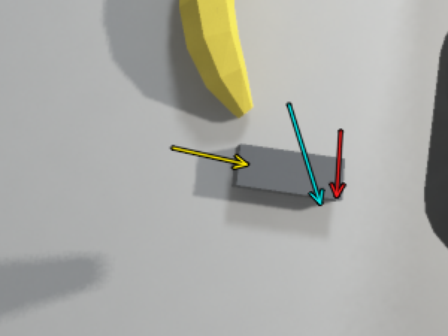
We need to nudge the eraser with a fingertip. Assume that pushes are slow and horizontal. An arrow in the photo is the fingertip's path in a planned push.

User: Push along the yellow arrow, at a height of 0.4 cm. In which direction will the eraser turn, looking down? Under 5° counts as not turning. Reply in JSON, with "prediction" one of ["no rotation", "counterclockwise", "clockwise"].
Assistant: {"prediction": "no rotation"}
